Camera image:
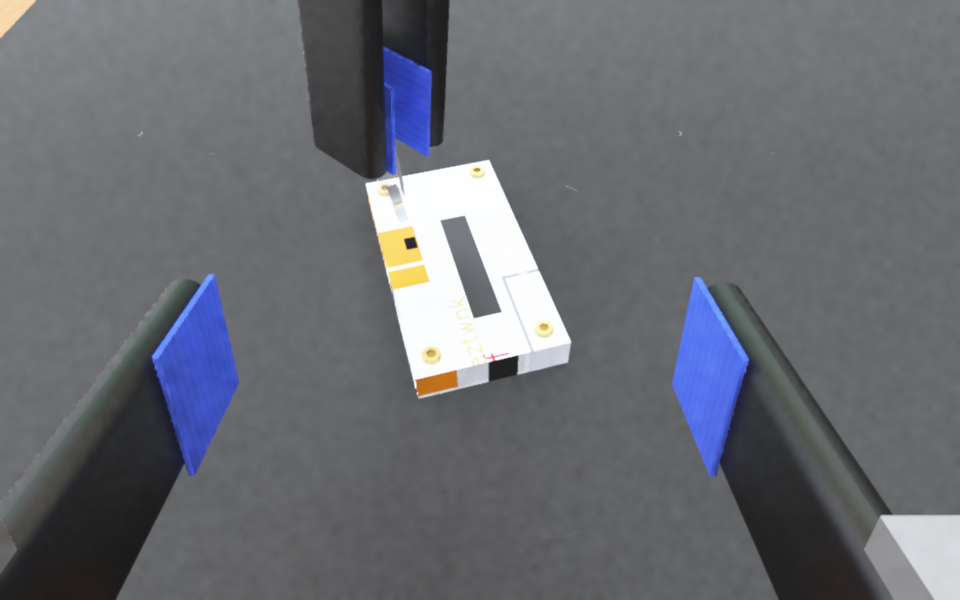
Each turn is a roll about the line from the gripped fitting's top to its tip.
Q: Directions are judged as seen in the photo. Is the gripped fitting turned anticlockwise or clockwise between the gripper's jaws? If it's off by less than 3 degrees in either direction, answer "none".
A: clockwise

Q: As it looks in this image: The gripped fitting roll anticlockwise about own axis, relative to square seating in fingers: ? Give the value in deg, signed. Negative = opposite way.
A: -31

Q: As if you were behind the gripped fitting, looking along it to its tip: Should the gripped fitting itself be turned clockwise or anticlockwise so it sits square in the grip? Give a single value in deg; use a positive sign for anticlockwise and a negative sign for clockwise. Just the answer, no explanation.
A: 31
